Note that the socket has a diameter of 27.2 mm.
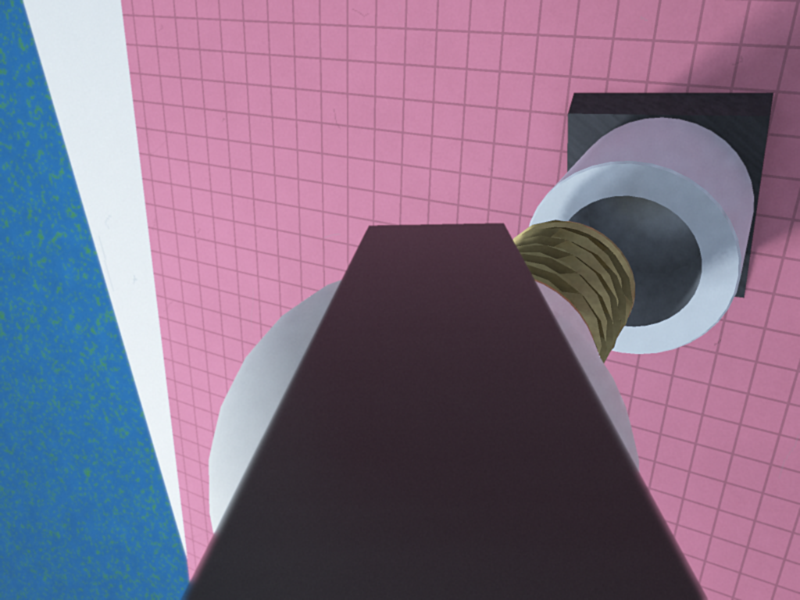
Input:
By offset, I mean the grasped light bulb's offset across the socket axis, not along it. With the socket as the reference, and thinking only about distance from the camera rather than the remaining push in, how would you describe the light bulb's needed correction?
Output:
Closer to the camera

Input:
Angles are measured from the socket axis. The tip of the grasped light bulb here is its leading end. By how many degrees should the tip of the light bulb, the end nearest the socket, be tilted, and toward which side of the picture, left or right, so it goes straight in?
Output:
2° to the left

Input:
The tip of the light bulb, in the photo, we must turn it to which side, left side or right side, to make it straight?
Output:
left

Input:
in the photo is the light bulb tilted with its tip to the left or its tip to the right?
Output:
right

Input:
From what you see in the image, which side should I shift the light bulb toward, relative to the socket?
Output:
The right

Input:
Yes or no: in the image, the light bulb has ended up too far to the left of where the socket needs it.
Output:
Yes
